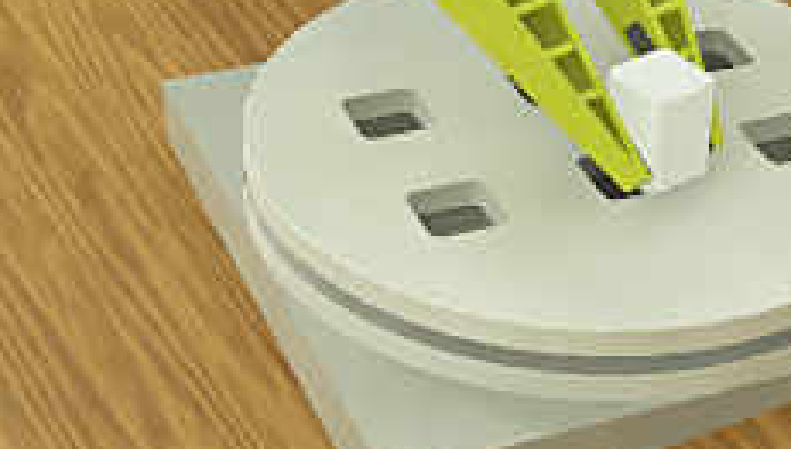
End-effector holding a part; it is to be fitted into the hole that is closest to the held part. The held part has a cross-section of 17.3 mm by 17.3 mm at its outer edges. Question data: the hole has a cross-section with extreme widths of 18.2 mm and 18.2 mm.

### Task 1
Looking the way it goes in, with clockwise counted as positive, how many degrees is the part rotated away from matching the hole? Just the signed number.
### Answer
-14.0
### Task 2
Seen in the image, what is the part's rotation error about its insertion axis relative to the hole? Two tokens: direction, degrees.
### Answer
anticlockwise 14.0
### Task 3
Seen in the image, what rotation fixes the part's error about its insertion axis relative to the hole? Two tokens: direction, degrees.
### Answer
clockwise 14.0
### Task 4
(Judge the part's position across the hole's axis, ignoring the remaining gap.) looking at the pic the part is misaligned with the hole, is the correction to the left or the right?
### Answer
to the left
